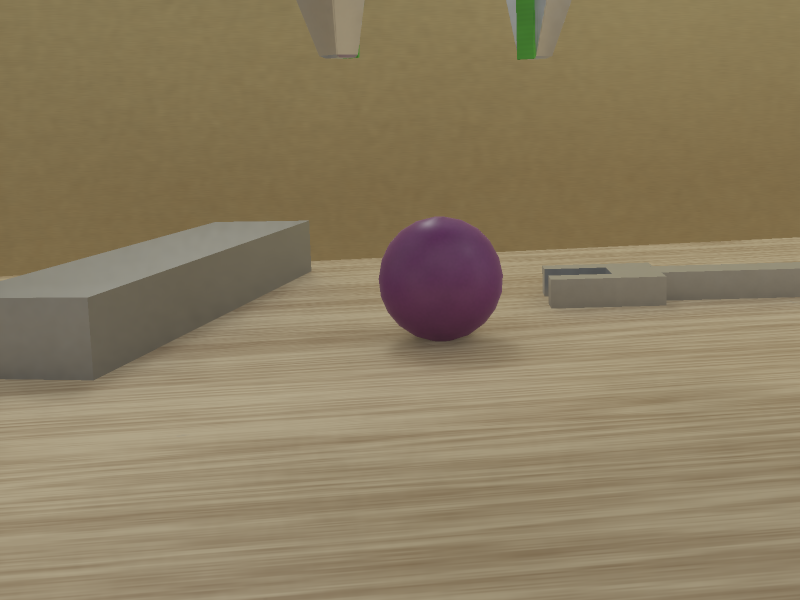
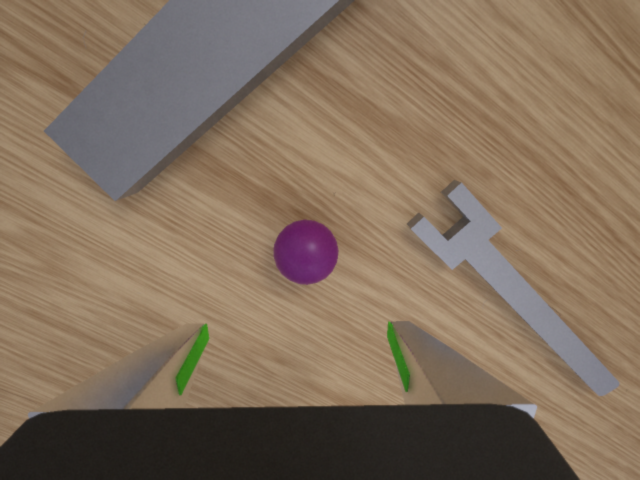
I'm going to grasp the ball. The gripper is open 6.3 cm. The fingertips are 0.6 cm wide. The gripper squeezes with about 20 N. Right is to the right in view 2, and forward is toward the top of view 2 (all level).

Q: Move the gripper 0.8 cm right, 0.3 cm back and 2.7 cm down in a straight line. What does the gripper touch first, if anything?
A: Nothing
